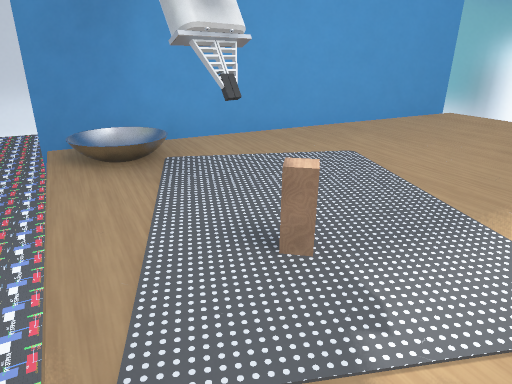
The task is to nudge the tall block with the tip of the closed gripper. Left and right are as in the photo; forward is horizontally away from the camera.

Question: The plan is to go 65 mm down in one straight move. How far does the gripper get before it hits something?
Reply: All the way
